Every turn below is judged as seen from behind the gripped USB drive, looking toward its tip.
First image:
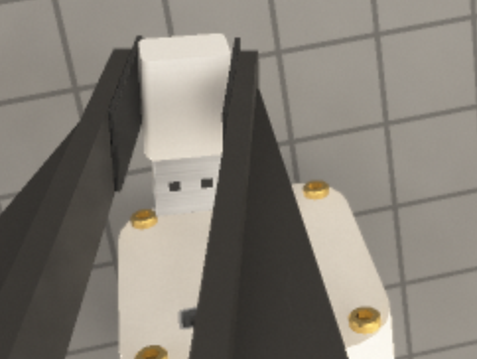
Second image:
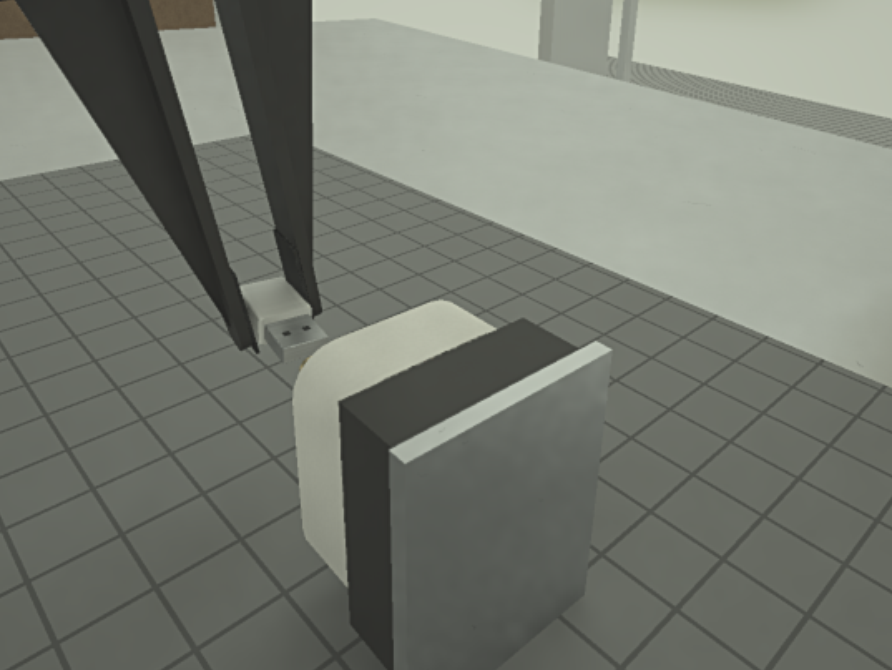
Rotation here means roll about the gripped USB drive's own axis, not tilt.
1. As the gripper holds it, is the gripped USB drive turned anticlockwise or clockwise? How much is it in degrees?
Anticlockwise, 12.9 degrees
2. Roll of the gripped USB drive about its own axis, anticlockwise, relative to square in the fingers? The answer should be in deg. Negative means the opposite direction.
12.9
